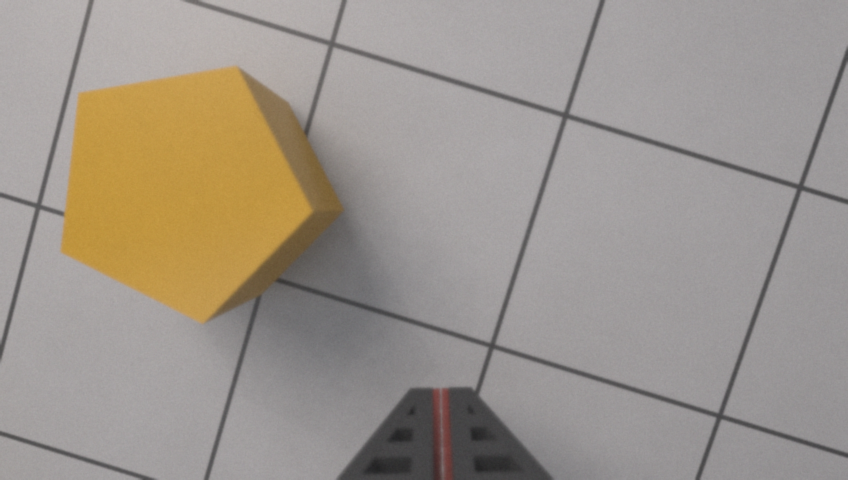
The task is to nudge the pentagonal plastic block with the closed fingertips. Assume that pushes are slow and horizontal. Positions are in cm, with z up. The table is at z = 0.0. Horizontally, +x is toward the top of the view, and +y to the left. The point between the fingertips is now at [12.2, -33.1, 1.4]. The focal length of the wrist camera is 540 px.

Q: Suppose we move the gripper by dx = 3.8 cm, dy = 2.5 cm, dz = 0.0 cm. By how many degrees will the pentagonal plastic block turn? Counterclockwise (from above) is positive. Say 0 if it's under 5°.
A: 14

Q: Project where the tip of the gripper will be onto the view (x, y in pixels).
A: [303, 205]

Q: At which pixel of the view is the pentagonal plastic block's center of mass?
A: [215, 192]
